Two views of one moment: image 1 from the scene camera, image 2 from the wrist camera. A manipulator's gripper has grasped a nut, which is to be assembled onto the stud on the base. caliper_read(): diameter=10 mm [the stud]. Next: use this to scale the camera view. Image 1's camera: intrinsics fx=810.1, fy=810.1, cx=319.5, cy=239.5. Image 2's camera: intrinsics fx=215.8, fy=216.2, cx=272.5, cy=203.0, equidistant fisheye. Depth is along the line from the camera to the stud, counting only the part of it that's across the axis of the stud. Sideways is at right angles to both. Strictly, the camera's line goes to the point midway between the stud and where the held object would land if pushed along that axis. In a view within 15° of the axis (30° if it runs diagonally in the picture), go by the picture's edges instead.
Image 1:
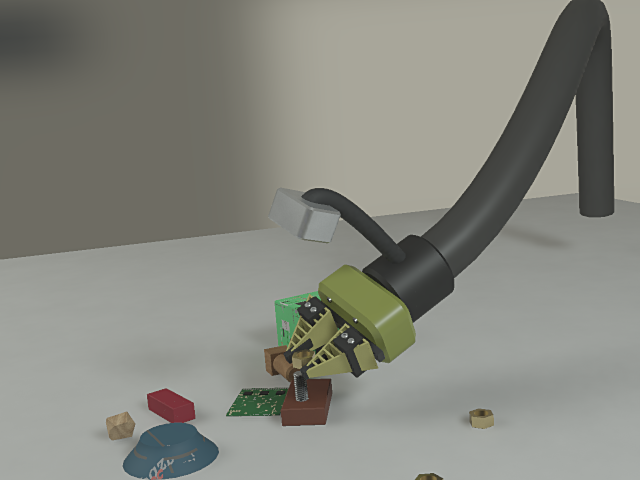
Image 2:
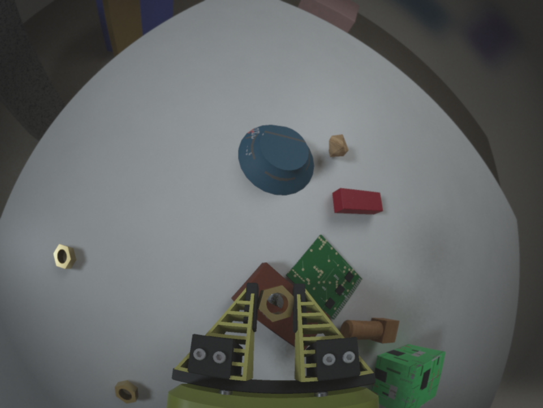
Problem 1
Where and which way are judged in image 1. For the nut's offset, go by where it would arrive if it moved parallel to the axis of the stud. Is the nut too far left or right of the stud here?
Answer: right
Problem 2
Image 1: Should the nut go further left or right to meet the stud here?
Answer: left
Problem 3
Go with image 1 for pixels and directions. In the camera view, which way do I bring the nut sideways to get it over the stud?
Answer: To the left
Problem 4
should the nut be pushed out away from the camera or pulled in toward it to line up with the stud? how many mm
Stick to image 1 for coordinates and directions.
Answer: pushed out away from the camera, 9.0 mm
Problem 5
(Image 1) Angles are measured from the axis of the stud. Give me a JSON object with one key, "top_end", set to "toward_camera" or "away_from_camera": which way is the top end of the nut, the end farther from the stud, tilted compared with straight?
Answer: {"top_end": "toward_camera"}
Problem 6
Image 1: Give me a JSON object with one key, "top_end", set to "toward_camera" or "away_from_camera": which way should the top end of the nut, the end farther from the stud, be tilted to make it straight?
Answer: {"top_end": "away_from_camera"}
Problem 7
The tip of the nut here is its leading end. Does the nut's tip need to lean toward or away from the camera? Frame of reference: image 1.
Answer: It needs to lean toward the camera.
